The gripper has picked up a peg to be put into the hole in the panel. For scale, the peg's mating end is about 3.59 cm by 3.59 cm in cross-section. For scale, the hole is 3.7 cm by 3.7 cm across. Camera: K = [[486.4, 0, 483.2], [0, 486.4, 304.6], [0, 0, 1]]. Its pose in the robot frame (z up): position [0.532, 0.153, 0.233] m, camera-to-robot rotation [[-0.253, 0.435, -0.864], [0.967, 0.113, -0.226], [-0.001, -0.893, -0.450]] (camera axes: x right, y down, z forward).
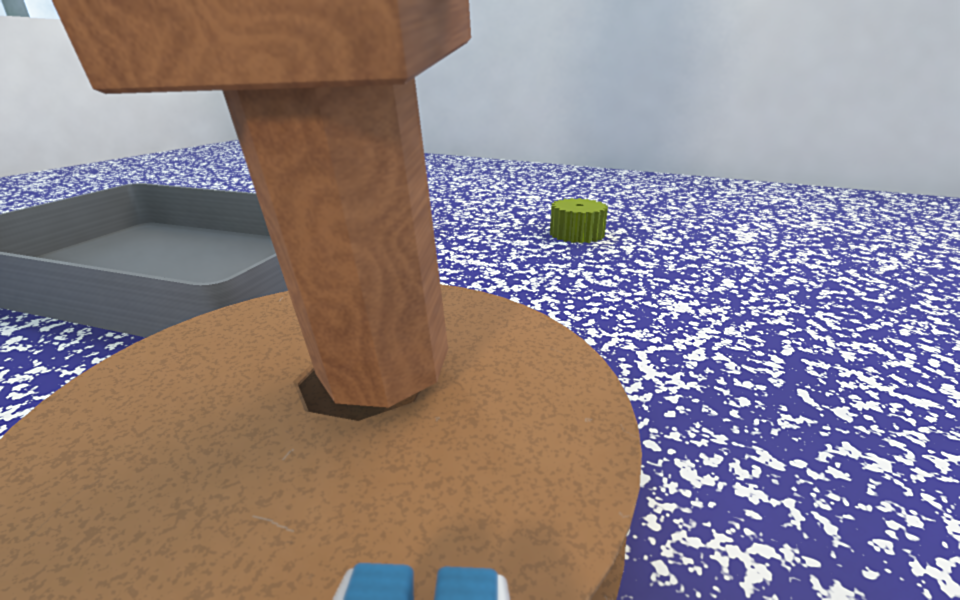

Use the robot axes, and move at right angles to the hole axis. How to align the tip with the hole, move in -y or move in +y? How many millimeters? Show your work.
Move right ≈ -6.0 mm, along [-0.50, 0.87, 0.00]
Move away from the camera ≈ 4.7 mm, along [-0.87, -0.50, 0.00]
y: -6.0 × 0.87 + 4.7 × -0.5 = -7.6 mm
Answer: 7.6 mm -y
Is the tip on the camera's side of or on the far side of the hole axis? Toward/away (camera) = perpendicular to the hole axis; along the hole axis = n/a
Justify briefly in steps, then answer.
Tip at [383, 361], hole at [364, 375]
Gap along the axis ≈ 7.3 mm
Pushed straight in, it lands at [385, 381]
Its miss has a component of 8.7 px towards the camera
Scale that way ≈ 1.87 px/mm
Offset = 8.7 / 1.87 = 4.7 mm
Answer: Camera's side
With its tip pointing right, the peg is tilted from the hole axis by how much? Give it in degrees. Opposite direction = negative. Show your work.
Tip at [383, 361]
50 mm back along its center line: [347, 199]
If it were straight, that would be at [364, 191]
The difference has a component of 18.0 px left
At about 4.24 px/mm, that's 18.0 / 4.24 = 4.2 mm
Its top leans asin(4.2 / 50) = 5° that way, so its tip points right
Answer: 5
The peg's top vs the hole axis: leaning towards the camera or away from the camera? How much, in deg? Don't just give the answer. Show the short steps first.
If it were straight, the peg would be seen about 57° from end-on
It's seen about 51° from end-on
Its top leans 57 - 51 = 6° towards the camera, so its tip points away from the camera
Answer: 6° towards
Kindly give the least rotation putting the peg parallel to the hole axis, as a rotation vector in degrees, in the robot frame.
[-1, -8, 0]
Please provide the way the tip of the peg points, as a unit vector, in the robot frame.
[-0.13, 0.02, -0.99]
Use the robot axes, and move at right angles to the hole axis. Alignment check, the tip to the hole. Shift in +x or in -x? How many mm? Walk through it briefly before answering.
Move right ≈ -6.0 mm, along [-0.50, 0.87, 0.00]
Move away from the camera ≈ 4.7 mm, along [-0.87, -0.50, 0.00]
x: -6.0 × -0.5 + 4.7 × -0.87 = -1.1 mm
Answer: 1.1 mm -x
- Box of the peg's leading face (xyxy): [318, 324, 446, 406]
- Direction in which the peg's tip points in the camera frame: [0.06, 0.83, 0.56]
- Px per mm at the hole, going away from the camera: 1.8
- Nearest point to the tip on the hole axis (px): [361, 355]
